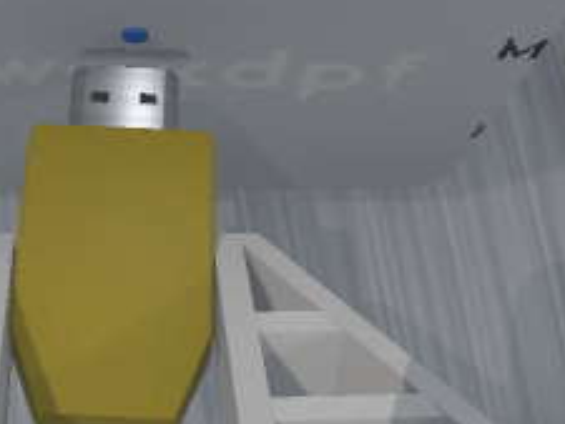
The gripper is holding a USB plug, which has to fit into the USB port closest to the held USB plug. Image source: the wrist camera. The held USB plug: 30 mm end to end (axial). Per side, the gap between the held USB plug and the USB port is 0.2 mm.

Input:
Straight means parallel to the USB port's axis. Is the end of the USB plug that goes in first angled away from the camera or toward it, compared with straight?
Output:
away
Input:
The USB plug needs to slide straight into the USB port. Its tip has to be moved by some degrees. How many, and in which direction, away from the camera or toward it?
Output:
18 degrees, toward the camera.
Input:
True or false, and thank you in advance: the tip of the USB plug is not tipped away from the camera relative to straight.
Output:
False
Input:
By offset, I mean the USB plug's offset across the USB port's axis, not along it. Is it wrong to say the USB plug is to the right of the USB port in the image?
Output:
Yes
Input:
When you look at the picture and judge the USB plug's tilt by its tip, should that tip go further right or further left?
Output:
The tip should go further left.
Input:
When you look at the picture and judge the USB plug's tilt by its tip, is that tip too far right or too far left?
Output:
The tip is too far right.
